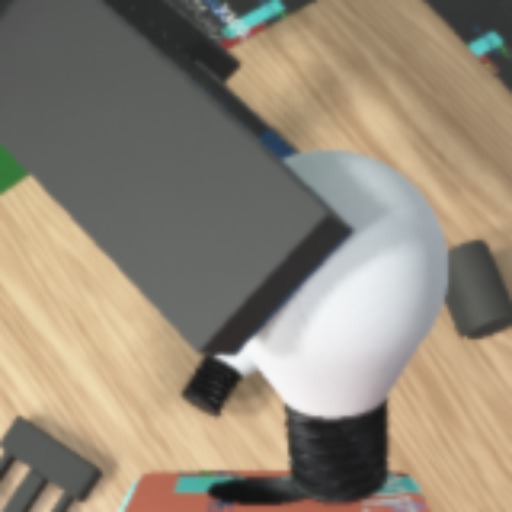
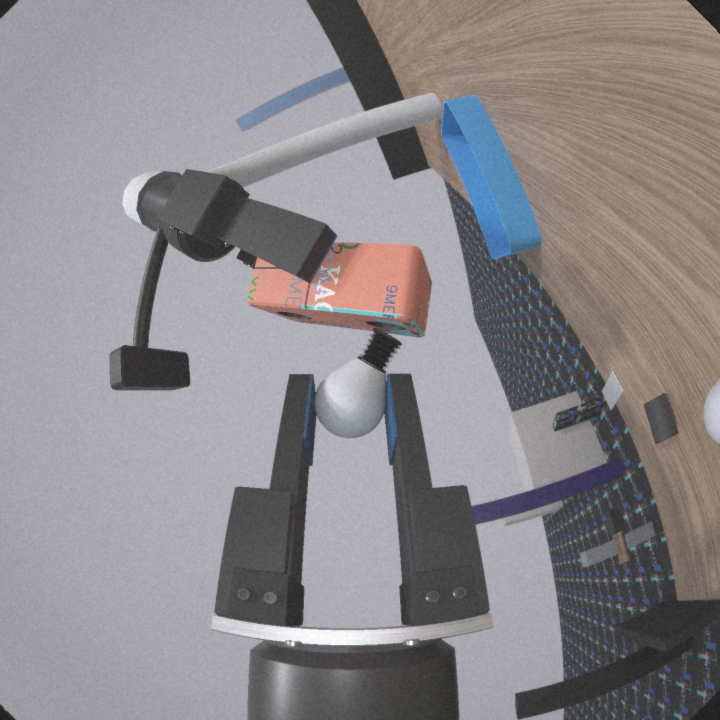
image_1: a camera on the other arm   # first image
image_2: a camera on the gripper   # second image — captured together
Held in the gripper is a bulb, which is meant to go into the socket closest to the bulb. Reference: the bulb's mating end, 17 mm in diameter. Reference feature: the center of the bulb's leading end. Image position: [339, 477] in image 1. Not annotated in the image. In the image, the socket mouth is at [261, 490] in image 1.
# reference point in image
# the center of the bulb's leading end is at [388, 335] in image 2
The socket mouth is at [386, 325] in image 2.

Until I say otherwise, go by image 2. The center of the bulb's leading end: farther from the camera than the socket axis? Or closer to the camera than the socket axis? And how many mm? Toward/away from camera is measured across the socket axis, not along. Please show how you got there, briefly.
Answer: Image 2: leading end at [388, 335], socket at [386, 325]
Image 1: leading end at [339, 477], socket at [261, 490]
Let g be the gap along the axis, d the offset away from image 2's camera, and s the offset to the right in image 2
s ≈ 1.7 mm
In image 2 it looks 4.6 mm out along the axis: 0.99 g + 0.14 d = 4.6
In image 1 it looks 13.2 mm across the axis (right is positive): 0.96 d + 0.27 s = 13.2
Solving: g = 2.8 mm, d = 13.3 mm
Final answer: Farther, 13.3 mm
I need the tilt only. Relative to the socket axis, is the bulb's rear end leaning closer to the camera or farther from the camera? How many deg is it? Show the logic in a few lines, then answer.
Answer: If it were straight, the bulb would be seen about 84° from end-on
It's seen about 85° from end-on
Its rear end leans 85 - 84 = 1° farther from the camera, so its leading end points closer to the camera
Final answer: Farther, 1 deg
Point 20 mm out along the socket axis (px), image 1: [260, 374]
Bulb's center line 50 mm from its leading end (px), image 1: [324, 191]
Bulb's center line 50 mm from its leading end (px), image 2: [338, 423]
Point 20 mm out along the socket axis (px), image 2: [378, 370]
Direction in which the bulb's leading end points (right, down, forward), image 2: [0.49, -0.87, -0.04]
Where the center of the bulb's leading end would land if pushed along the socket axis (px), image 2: [389, 330]
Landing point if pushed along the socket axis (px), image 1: [339, 493]
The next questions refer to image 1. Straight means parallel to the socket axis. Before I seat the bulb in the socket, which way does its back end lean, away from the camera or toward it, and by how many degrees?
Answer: Toward the camera, by 20 degrees.
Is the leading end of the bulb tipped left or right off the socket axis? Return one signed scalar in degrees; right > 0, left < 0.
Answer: 4
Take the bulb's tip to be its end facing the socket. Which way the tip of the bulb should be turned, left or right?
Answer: It should be turned to the left.
